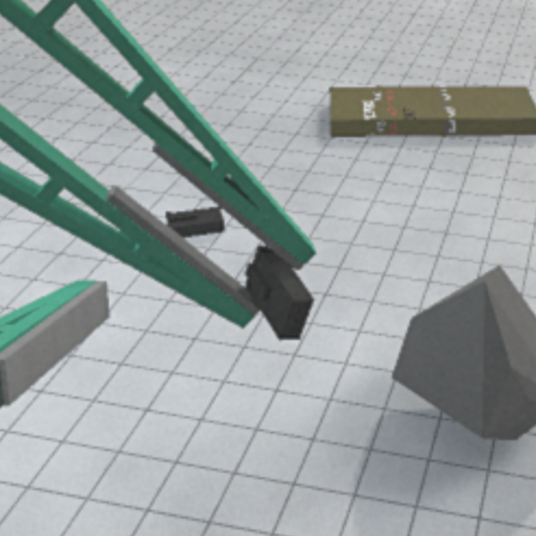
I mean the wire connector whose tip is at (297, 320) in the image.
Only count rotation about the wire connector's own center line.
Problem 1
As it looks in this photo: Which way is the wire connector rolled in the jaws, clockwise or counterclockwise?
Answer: counterclockwise
